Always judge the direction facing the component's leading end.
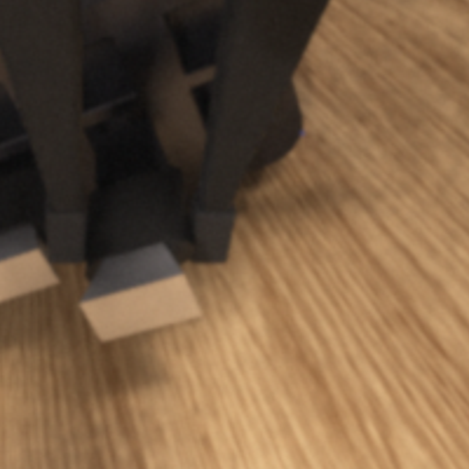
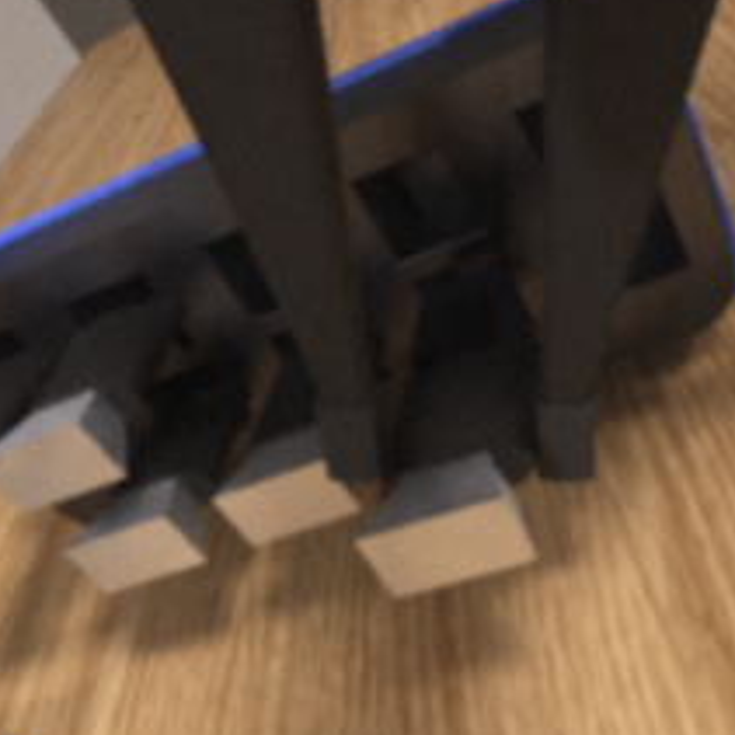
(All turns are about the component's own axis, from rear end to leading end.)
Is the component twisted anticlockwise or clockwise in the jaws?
Clockwise
